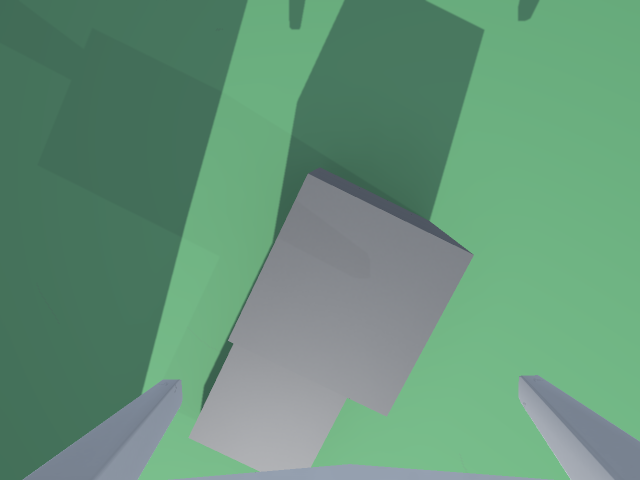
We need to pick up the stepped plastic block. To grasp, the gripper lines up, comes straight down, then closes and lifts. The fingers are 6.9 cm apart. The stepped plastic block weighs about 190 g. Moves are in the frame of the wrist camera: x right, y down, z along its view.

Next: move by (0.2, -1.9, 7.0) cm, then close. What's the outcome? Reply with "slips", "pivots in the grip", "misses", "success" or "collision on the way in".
success
